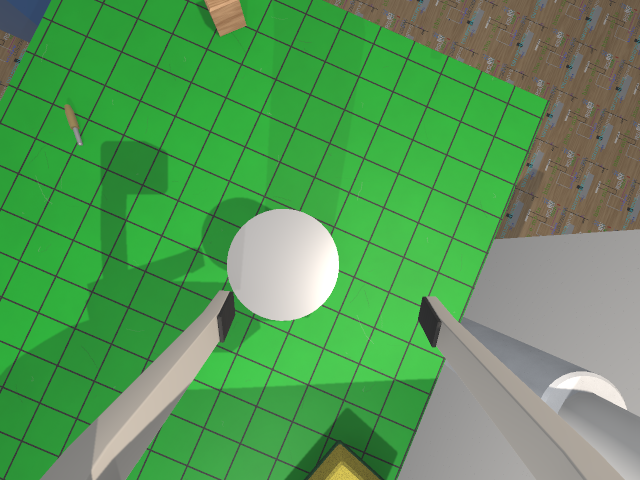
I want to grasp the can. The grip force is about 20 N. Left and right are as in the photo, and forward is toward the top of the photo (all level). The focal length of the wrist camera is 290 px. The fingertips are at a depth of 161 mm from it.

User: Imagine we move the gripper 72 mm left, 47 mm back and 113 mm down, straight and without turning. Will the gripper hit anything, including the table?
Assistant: No

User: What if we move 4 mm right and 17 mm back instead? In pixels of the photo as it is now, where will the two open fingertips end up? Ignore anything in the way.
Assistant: (242, 333) and (428, 338)

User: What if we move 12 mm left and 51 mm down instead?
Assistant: (236, 291) and (377, 295)
